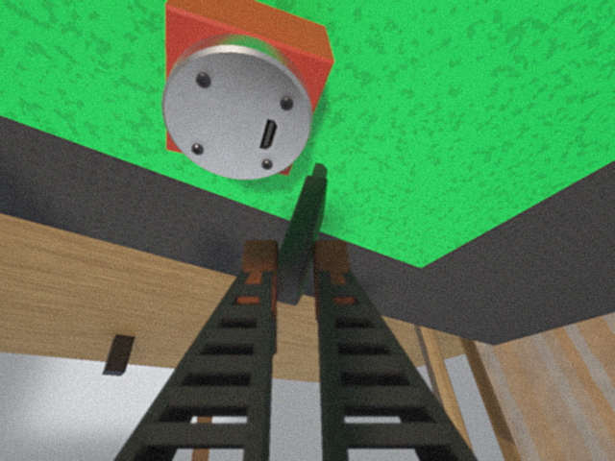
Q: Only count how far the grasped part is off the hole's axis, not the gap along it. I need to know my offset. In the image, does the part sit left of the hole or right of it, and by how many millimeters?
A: Right of it, 18.4 mm
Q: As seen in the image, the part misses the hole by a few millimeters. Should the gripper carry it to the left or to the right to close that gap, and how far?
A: To the left, 18.4 mm
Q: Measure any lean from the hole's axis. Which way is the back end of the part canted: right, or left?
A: It's canted left.
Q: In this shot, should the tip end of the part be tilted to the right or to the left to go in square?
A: It should be tilted to the left.
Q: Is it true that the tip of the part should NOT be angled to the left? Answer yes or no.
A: no
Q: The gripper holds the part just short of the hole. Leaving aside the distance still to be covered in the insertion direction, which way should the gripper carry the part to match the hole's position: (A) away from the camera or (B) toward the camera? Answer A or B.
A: B
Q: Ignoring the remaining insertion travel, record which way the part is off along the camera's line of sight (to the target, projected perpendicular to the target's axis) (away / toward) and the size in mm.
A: Away, 1.9 mm
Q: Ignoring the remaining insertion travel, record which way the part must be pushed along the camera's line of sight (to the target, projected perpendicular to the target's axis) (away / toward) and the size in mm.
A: Toward, 1.9 mm
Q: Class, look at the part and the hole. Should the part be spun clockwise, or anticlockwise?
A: clockwise
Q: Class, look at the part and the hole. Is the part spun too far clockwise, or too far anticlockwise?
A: anticlockwise
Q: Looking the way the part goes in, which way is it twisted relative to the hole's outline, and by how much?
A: Counterclockwise, 18°
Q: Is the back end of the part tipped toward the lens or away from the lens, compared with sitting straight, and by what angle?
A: Toward the lens, 5°
